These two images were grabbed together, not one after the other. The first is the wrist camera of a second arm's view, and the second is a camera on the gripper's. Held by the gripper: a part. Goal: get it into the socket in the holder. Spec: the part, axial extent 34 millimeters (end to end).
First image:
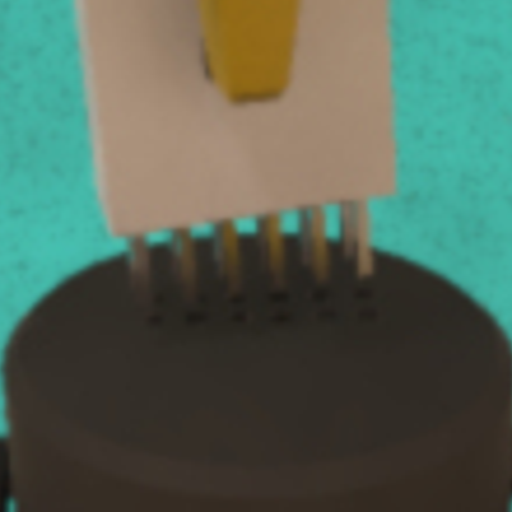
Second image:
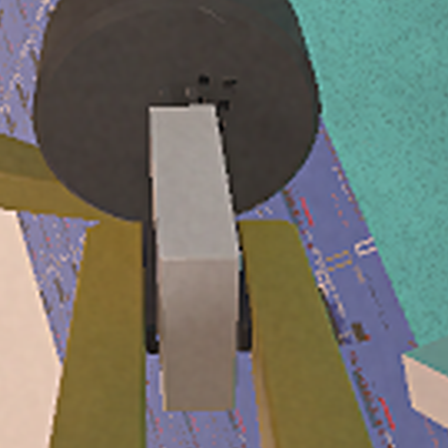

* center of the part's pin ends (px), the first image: (250, 280)
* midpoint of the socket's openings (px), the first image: (259, 305)
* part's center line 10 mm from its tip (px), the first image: (240, 163)
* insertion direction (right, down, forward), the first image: [0.06, 0.95, 0.31]
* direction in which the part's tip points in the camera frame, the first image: [0.11, 0.95, 0.30]
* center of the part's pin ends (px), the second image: (179, 144)
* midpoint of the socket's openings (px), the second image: (203, 134)
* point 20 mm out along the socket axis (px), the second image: (214, 235)
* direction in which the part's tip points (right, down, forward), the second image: [0.01, -0.46, 0.89]
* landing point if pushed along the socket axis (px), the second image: (177, 125)
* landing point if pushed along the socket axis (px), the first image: (251, 328)

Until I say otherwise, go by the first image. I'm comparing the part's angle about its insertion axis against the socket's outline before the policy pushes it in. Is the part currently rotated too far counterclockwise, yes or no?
Yes.

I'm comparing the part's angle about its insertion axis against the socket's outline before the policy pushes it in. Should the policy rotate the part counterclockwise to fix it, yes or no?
No.

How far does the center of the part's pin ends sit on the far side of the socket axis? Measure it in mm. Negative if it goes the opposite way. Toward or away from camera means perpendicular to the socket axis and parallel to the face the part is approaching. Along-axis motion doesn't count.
-4

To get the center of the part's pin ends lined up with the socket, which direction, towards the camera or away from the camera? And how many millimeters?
4 mm away

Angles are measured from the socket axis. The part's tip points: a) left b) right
b

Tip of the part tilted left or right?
Right

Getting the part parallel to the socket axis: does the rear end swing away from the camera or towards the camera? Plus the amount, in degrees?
0°

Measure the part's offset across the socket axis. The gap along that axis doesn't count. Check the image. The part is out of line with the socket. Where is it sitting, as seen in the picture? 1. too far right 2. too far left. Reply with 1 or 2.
2

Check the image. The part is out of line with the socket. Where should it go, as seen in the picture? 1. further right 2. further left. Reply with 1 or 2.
1

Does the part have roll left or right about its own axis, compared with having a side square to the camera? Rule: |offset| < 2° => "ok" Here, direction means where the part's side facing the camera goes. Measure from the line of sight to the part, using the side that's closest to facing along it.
right

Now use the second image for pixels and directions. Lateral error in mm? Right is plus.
-4 mm

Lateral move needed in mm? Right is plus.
4 mm
